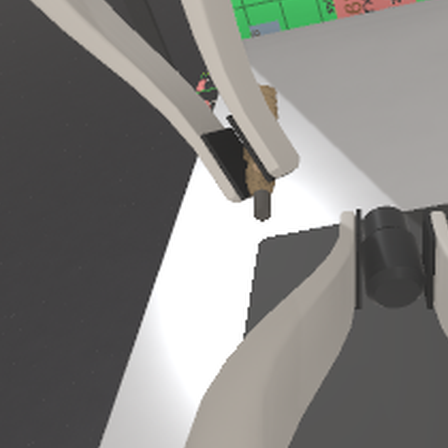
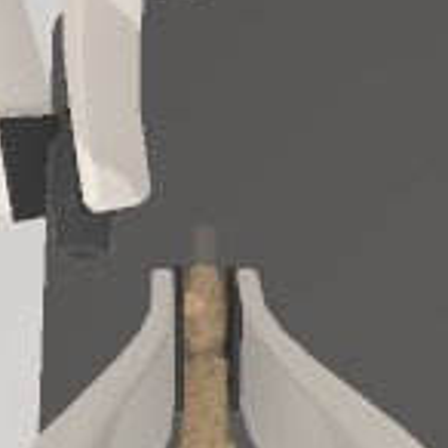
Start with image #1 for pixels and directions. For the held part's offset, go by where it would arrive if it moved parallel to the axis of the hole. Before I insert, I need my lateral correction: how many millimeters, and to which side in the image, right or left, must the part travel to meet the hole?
31 mm, right

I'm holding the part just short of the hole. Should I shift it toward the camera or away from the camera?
I should shift it away from the camera.
